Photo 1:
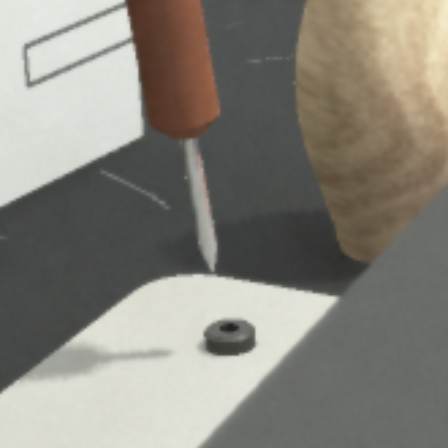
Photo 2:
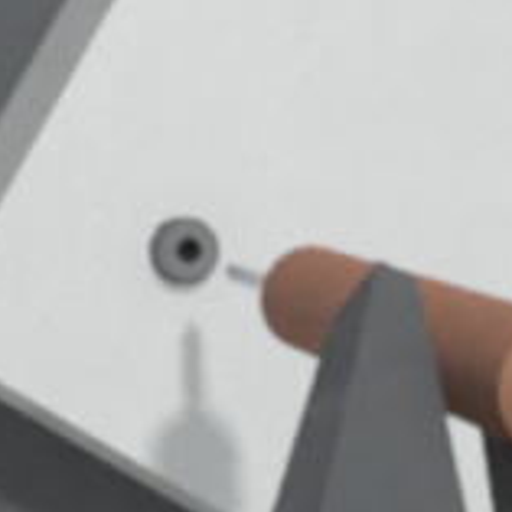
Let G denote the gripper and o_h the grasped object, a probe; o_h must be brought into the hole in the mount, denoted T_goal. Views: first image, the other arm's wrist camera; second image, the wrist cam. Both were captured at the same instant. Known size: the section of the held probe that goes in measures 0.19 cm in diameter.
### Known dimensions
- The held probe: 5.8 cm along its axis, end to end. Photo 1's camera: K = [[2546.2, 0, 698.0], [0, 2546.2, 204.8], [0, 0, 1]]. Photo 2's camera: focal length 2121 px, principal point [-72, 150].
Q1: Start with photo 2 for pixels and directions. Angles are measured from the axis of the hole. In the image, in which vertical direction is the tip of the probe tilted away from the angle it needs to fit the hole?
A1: Up
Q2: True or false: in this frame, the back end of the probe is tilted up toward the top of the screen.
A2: False
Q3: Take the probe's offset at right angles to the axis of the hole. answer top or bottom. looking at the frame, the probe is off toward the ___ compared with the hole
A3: bottom
